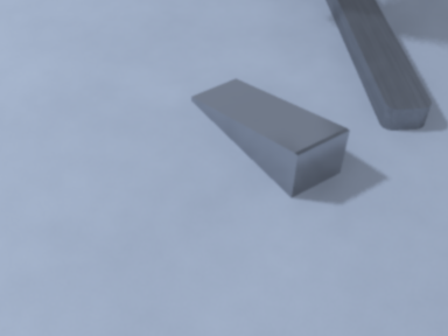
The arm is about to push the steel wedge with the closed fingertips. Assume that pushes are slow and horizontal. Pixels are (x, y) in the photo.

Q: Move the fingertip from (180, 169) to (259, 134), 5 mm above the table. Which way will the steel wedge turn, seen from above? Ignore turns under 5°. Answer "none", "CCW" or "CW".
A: CW
